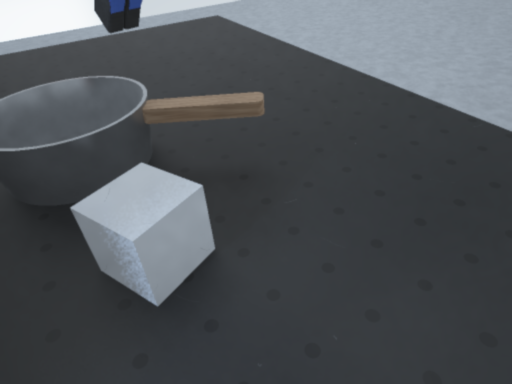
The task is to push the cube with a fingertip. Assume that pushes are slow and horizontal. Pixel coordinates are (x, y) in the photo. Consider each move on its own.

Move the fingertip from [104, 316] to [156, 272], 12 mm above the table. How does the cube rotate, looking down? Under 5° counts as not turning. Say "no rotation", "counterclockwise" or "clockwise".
counterclockwise

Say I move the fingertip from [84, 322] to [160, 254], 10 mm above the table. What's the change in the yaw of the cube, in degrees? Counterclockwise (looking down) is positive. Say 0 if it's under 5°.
13

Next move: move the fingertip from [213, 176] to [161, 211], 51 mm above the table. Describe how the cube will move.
It slides, and turns clockwise by about 35° (seen from above).

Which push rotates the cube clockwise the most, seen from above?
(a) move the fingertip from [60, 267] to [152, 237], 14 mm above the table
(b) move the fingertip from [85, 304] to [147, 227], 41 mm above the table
(a)
